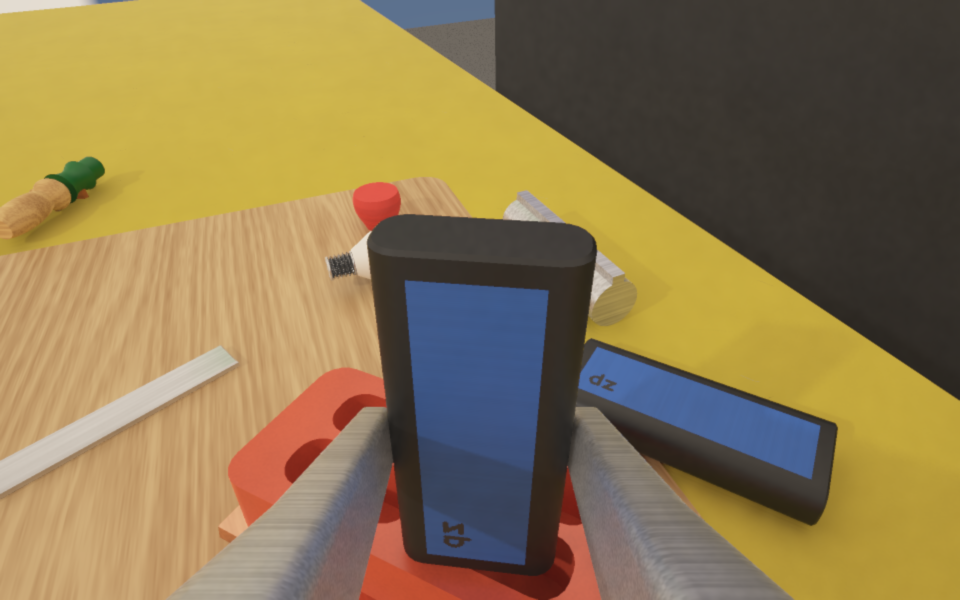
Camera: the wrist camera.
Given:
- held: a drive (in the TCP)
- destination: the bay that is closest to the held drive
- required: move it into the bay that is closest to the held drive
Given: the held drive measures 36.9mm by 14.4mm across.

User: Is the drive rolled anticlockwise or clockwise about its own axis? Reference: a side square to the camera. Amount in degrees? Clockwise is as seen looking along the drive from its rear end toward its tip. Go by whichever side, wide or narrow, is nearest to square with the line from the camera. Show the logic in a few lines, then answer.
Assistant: Across its tip, its midline runs from x=408, y=535 to x=551, y=551
Square to the camera, that would run from x=407, y=542 to x=551, y=543
So it's rolled about 7° clockwise
Final answer: clockwise, 7 degrees
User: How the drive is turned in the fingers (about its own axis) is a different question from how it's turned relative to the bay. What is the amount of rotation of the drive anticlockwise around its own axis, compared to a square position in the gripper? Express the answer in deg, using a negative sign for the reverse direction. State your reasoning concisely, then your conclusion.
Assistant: Across its tip, its midline runs from x=408, y=535 to x=551, y=551
Square in the fingers, that would run from x=407, y=543 to x=551, y=543
So it's rolled about 7° clockwise
Final answer: -7
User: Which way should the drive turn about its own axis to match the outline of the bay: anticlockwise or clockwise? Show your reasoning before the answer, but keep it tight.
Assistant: Across its tip, its midline runs from x=408, y=535 to x=551, y=551
Matched to the bay, that would run from x=417, y=515 to x=547, y=574
So it's rolled about 19° anticlockwise
Final answer: clockwise
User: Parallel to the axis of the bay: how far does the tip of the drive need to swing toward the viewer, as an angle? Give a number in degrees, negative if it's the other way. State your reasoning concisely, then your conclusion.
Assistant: Tip at x=479, y=543
50 mm back along its center line: x=480, y=392
If it were straight, that would be at x=479, y=393
The difference has a component of 0.6 px away from the viewer
At about 3.57 px/mm, that's 0.6 / 3.57 = 0.2 mm
Its rear end leans asin(0.2 / 50) = 0° that way
Final answer: 0
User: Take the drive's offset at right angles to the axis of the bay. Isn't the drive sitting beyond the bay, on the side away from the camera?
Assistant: No
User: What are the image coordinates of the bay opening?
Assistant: x=494, y=542
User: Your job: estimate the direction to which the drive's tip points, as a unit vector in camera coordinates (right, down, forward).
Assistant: [0.00, 0.83, 0.56]
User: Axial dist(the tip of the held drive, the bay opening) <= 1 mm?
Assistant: yes
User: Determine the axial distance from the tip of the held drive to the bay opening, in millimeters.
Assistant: 0.6 mm
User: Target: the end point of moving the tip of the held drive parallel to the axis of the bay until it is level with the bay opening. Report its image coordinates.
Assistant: x=479, y=544
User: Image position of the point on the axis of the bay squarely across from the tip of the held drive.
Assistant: x=494, y=540
